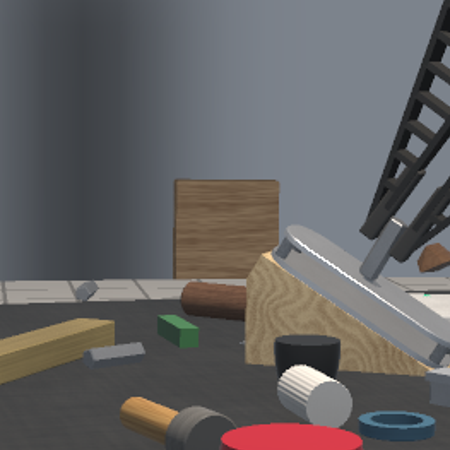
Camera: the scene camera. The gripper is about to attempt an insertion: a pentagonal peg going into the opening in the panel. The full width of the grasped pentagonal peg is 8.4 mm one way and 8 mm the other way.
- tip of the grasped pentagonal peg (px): (366, 275)
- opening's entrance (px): (371, 281)
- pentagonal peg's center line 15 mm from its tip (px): (385, 244)
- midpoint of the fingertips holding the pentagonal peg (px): (383, 245)
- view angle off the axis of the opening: 77°
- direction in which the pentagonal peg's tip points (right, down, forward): [-0.47, 0.83, 0.30]
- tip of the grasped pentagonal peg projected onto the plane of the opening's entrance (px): (364, 278)

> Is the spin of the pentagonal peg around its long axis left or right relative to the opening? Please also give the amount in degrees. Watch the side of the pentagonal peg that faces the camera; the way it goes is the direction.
Unclear from this view: somewhere between 31° left and 8° right. A closer look or another angle would help.

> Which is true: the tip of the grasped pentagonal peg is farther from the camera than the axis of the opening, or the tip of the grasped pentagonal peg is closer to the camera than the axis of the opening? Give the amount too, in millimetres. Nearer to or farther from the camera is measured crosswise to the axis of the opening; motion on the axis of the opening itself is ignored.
Unclear from this view: probably between 5.0 mm closer and 9.0 mm farther. I'd look again from closer, or from another side.

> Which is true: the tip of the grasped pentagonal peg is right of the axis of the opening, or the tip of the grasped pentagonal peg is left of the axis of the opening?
left
